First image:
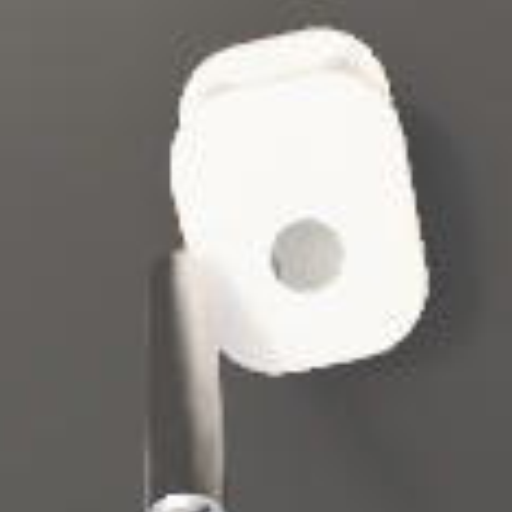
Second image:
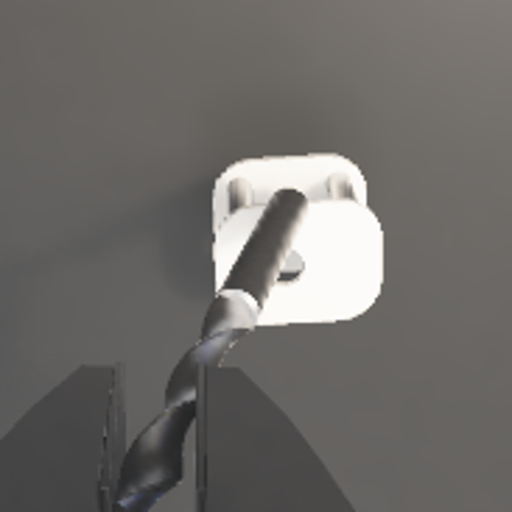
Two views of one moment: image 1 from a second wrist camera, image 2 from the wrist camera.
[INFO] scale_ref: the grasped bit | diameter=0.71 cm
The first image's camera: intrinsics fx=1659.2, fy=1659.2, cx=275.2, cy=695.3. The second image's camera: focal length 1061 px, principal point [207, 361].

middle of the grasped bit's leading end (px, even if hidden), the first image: [181, 277]
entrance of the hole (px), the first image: [307, 257]
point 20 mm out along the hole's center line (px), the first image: [311, 320]
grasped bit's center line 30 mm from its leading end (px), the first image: [185, 458]
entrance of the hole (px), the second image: [282, 267]
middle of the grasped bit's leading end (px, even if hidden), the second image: [289, 205]
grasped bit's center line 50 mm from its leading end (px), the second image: [216, 347]
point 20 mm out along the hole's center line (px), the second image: [290, 321]
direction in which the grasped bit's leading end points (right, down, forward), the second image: [0.26, -0.51, 0.82]
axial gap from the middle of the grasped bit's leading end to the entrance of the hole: 2 mm
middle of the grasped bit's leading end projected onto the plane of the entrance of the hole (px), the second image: [288, 199]
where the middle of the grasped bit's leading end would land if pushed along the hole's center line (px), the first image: [182, 270]
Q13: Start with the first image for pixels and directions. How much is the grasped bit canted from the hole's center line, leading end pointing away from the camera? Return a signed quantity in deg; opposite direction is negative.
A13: -15
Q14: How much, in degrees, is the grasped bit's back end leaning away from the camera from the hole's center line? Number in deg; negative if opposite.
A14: 15
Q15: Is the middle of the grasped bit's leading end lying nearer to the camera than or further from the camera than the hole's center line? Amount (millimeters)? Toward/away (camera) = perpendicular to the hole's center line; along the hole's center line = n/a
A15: further, 2 mm
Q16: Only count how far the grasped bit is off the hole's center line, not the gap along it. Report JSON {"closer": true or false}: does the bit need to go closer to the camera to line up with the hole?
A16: {"closer": true}
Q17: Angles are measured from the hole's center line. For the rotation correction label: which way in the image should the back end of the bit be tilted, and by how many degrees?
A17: Left, 3°
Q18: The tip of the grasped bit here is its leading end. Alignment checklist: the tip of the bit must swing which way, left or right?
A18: right
